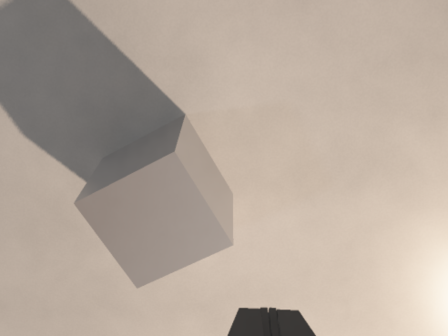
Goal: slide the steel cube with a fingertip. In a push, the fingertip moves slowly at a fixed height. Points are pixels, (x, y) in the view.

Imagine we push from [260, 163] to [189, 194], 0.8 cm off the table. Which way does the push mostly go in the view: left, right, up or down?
left

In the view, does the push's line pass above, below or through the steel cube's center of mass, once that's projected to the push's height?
Below it

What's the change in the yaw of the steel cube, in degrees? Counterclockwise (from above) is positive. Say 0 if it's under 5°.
-31
